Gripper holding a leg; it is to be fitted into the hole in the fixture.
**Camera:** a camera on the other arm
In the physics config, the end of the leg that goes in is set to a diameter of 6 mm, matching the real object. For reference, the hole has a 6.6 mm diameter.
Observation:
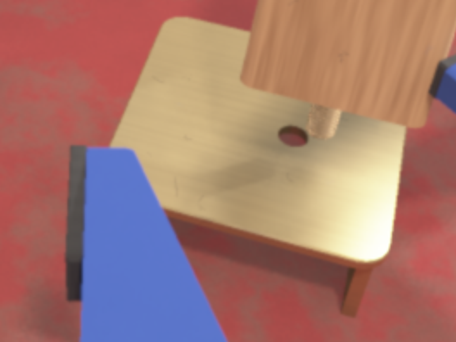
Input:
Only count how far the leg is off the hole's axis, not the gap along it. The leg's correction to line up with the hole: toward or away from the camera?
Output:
Away

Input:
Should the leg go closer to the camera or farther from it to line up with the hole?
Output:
Farther

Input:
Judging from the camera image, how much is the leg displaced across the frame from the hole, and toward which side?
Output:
5.0 mm toward the right

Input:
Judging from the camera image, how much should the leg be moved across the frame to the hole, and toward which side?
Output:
5.0 mm toward the left

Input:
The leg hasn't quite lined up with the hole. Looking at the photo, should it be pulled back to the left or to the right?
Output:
It should be pulled back to the left.
